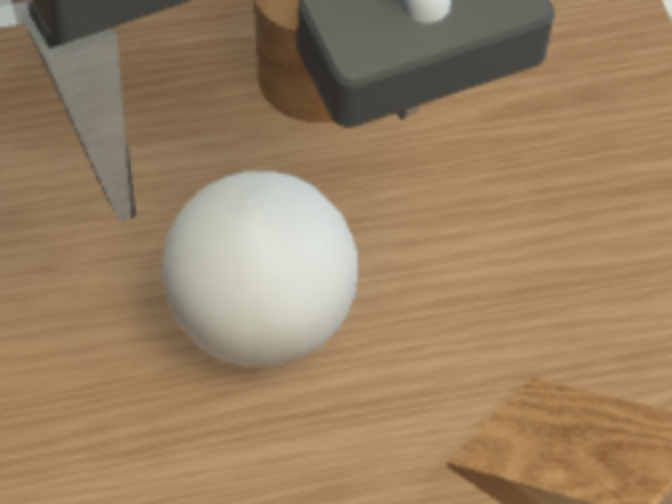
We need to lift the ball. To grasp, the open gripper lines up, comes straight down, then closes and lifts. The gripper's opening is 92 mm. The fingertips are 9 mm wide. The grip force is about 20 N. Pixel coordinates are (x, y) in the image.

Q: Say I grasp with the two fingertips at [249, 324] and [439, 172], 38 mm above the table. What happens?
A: A finger hits the ball on the way in.
